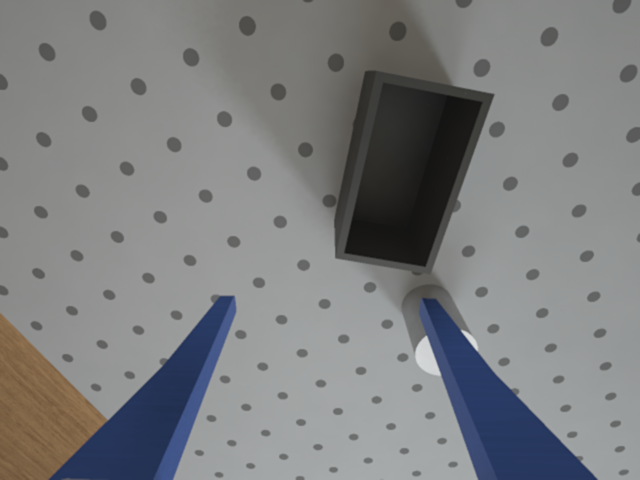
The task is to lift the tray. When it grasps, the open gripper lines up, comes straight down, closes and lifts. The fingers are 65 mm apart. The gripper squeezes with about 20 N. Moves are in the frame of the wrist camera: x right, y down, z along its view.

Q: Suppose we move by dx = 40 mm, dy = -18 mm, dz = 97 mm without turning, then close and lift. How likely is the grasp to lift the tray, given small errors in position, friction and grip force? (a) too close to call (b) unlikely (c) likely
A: b
